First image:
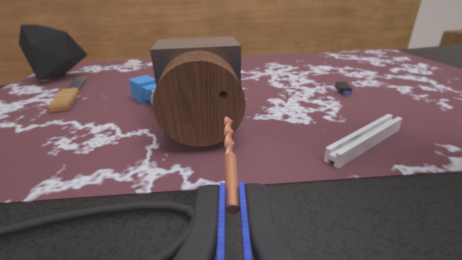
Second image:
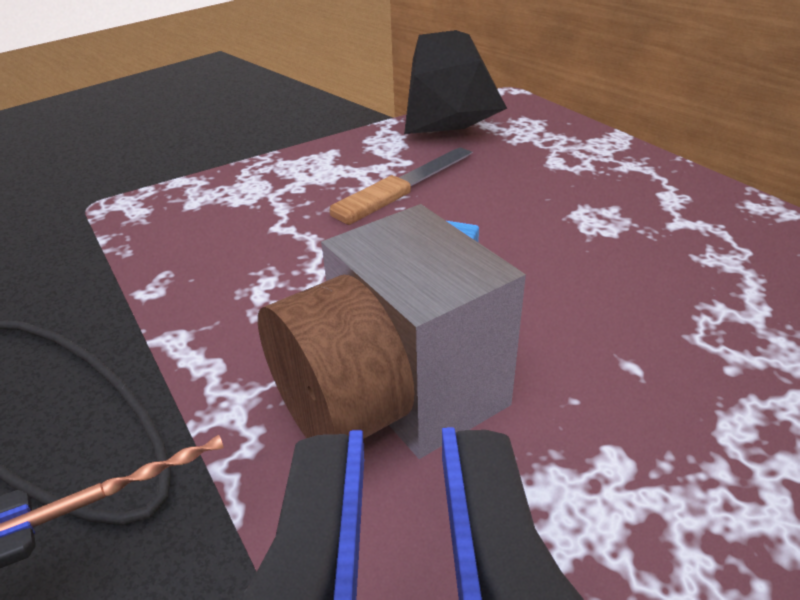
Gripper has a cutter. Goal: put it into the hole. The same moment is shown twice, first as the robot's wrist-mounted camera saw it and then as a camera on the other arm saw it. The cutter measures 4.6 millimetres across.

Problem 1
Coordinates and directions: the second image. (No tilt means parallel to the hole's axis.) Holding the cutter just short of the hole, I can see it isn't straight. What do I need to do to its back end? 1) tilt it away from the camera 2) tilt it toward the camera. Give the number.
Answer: 2
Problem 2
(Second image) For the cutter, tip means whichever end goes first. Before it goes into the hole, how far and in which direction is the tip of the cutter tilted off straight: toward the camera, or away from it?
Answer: 2.6° toward the camera
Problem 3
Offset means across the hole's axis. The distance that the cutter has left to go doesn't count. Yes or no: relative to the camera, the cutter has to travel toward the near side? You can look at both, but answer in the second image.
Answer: Yes
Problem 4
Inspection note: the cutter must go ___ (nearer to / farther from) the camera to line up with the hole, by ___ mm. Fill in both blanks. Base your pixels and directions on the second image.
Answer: Nearer to, 1.6 mm
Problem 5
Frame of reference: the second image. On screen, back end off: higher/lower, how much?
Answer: Higher, 4.1°
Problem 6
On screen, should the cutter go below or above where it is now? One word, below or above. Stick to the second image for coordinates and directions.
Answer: above
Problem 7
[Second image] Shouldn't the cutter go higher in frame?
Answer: Yes
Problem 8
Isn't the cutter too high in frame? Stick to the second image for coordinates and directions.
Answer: No
